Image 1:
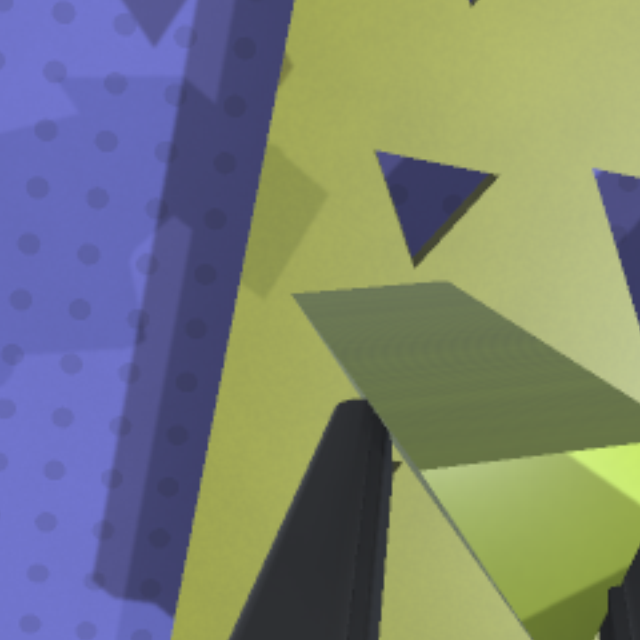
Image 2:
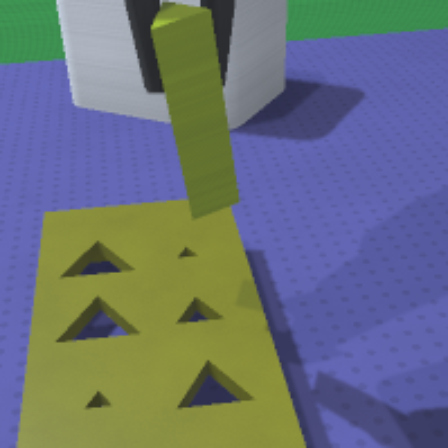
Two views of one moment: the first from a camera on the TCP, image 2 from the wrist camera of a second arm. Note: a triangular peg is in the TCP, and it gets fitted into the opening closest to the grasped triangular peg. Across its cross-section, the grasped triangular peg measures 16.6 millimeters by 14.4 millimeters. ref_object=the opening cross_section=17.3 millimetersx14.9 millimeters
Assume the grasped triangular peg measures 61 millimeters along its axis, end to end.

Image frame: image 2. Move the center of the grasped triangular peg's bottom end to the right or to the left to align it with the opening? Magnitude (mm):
6.0 mm left

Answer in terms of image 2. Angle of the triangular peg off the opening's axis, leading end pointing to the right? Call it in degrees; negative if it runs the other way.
7

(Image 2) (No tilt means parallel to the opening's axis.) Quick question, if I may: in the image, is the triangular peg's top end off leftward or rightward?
It is off 7° leftward.

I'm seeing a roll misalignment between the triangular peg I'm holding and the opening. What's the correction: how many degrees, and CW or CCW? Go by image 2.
14° CW

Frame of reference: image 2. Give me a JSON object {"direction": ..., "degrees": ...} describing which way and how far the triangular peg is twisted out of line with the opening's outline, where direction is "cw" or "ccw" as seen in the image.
{"direction": "ccw", "degrees": 14}

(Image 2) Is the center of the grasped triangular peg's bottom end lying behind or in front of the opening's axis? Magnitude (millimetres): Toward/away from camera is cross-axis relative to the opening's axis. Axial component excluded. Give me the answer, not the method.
8.9 mm behind

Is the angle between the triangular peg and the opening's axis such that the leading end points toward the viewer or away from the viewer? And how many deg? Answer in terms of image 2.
9° away

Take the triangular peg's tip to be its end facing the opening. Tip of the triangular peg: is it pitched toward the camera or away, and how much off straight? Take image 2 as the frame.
Away, 9°
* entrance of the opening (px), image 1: (429, 198)
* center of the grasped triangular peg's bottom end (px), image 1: (372, 332)
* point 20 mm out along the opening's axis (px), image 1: (440, 231)
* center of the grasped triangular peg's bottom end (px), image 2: (211, 203)
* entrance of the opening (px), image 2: (198, 312)
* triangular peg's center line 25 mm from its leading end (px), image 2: (198, 135)
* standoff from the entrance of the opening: 37.1 mm
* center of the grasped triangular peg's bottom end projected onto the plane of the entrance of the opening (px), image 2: (214, 297)
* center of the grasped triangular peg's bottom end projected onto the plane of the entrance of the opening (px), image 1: (367, 248)

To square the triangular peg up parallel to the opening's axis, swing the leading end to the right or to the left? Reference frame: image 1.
right

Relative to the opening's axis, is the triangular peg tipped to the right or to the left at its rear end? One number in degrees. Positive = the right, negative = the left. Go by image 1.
10
